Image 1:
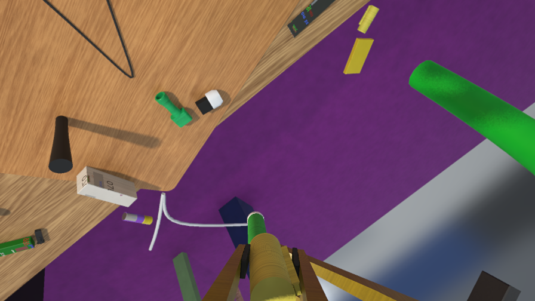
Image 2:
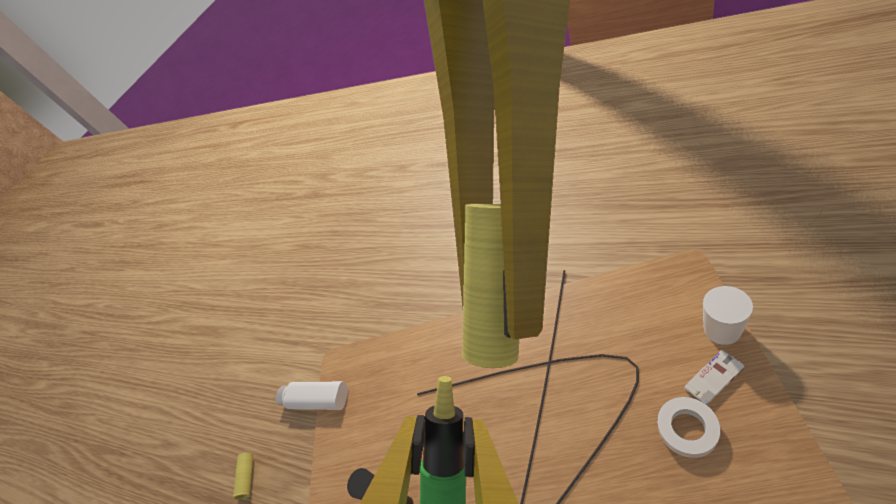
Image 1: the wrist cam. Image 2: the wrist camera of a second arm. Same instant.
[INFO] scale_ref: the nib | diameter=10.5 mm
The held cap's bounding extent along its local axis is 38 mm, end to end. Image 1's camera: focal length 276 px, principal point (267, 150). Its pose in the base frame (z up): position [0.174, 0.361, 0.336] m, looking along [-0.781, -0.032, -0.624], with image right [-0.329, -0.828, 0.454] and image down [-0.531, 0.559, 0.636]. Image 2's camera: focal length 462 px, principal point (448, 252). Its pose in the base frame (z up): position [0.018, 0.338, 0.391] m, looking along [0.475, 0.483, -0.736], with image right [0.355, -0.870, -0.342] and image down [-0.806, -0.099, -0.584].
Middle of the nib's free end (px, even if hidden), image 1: (261, 270)
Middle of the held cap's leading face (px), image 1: (264, 248)
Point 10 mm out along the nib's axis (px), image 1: (262, 281)
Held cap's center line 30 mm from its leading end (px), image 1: (270, 284)
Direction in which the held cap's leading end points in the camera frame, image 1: [-0.08, -0.06, 1.00]
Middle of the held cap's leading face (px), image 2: (490, 357)
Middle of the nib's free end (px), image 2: (444, 379)
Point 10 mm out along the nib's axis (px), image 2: (445, 339)
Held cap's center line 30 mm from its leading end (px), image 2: (494, 239)
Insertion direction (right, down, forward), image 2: [-0.02, 0.99, 0.17]
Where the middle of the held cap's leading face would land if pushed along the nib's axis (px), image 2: (489, 372)
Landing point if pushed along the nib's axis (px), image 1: (264, 244)
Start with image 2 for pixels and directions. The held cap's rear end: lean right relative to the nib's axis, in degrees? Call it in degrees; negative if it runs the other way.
0
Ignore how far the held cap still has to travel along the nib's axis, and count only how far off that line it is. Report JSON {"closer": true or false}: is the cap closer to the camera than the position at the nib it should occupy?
{"closer": false}
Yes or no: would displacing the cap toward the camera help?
Yes
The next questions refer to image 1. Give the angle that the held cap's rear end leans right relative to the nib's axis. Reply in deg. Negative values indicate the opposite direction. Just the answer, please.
0
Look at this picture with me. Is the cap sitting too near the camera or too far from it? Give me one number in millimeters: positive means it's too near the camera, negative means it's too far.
+11.8 mm
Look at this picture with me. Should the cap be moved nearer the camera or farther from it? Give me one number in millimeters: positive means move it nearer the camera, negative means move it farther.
-11.8 mm
